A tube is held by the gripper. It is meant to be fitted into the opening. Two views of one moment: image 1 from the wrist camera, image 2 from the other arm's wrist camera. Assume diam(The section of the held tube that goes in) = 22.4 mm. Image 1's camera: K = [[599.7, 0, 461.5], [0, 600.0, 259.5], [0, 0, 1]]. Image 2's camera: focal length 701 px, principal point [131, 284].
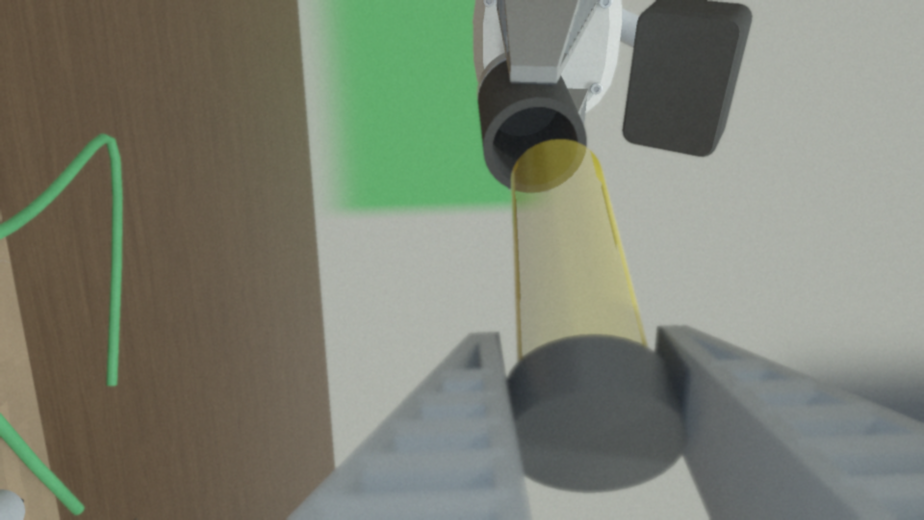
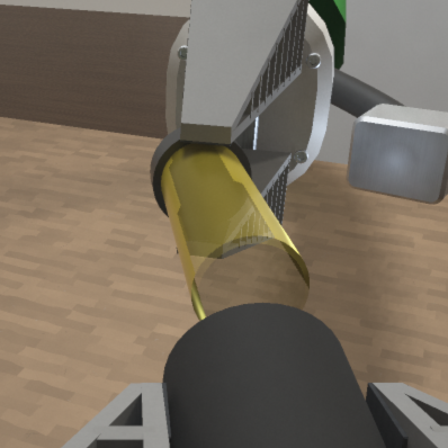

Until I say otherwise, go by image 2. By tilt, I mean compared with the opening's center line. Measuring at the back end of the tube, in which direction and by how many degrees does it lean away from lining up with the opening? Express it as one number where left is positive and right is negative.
+4°
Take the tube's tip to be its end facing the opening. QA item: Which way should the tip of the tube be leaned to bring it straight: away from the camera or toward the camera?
The tip should be leaned 3° away from the camera.
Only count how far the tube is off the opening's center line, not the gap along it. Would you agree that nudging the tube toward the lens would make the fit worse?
Yes
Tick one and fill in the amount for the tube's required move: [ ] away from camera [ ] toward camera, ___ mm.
Away from camera, 2 mm
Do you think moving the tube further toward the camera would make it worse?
Yes
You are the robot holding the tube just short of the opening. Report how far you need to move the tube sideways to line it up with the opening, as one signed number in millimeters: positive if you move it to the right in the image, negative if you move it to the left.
-3 mm
